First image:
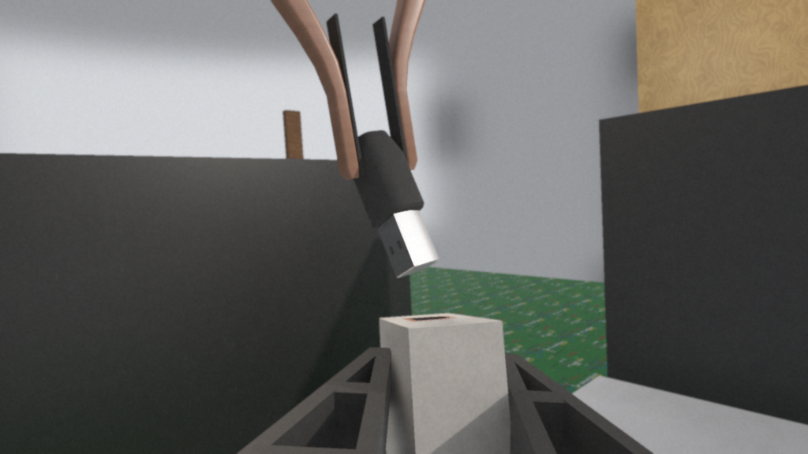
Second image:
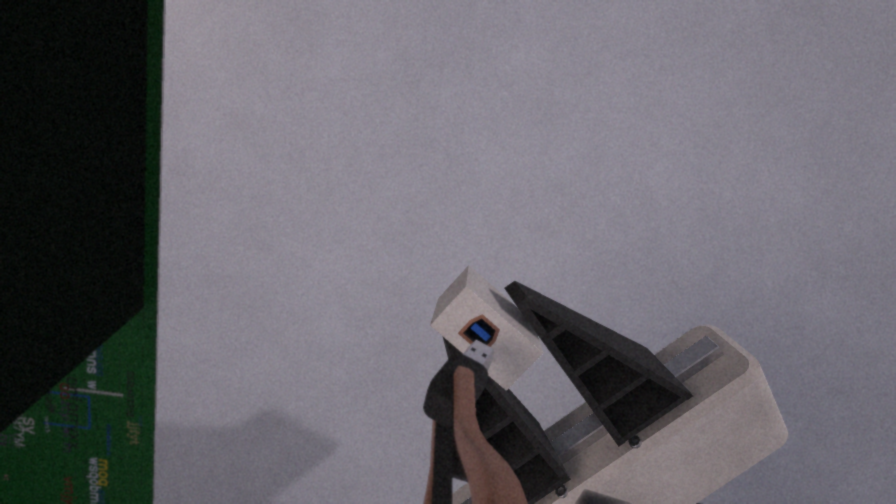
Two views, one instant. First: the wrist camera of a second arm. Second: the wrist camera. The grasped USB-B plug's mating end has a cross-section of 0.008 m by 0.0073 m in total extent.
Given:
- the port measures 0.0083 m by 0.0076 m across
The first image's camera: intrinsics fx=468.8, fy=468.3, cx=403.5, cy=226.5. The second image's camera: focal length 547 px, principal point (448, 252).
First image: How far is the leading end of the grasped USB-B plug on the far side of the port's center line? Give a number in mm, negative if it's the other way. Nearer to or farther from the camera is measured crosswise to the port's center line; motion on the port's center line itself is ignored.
-2.3

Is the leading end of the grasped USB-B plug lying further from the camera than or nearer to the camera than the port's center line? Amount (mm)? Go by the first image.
Nearer, 2.3 mm

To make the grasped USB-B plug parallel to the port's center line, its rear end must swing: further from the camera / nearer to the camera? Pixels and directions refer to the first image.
Nearer

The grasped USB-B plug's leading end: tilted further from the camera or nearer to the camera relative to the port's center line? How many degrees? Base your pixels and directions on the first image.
Nearer, 5 degrees

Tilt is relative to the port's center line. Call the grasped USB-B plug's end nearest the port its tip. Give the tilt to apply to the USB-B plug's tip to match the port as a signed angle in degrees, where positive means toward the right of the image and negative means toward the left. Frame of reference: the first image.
-18°

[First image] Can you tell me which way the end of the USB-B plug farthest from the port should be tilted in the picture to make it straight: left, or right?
Right

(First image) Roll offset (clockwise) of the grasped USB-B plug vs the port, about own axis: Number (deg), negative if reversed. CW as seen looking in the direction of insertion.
-19

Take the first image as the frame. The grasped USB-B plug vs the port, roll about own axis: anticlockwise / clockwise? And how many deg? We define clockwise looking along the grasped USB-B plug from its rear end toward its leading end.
Anticlockwise, 19 degrees
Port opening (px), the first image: (429, 318)
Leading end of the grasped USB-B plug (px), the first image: (419, 268)
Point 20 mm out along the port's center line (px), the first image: (423, 225)
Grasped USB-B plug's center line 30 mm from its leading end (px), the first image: (369, 145)
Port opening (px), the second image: (480, 333)
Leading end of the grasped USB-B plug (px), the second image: (480, 353)
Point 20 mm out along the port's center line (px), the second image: (480, 356)
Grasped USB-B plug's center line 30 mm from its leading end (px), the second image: (442, 407)
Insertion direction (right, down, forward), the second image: [0.06, -0.18, 0.98]
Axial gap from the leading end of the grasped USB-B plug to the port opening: 10.6 mm
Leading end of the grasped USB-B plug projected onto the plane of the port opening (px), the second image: (480, 341)
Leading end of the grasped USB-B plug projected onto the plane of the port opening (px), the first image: (422, 319)
